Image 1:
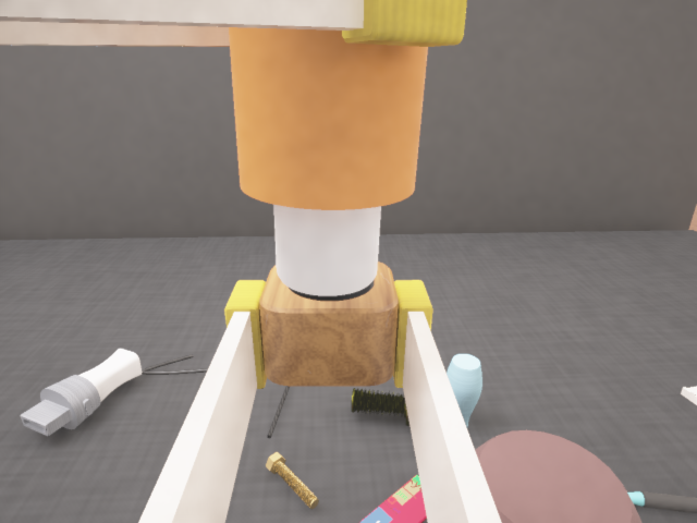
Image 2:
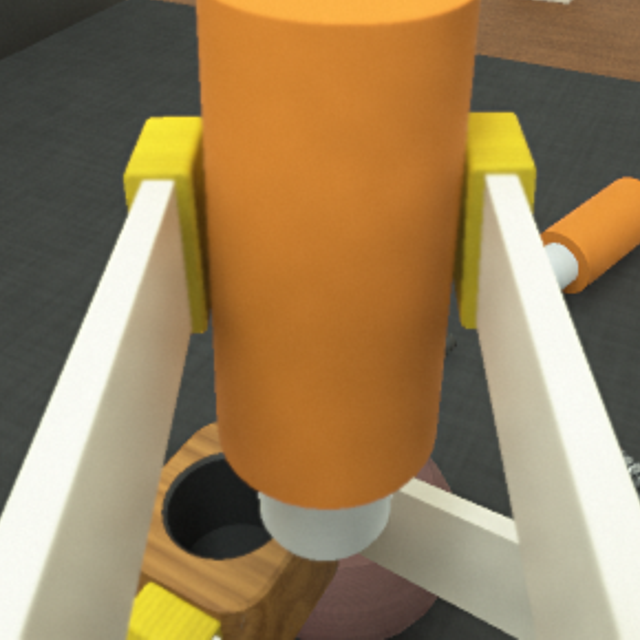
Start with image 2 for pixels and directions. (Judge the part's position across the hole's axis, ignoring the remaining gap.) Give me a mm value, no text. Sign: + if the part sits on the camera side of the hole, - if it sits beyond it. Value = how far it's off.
13.1

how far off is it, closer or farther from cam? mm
closer, 13.1 mm

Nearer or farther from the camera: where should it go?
farther

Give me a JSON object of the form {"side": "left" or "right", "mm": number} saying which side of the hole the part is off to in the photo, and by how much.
{"side": "right", "mm": 16.8}

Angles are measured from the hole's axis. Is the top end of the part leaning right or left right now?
Right

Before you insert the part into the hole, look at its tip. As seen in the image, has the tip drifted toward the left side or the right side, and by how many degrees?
The left side, 3 degrees
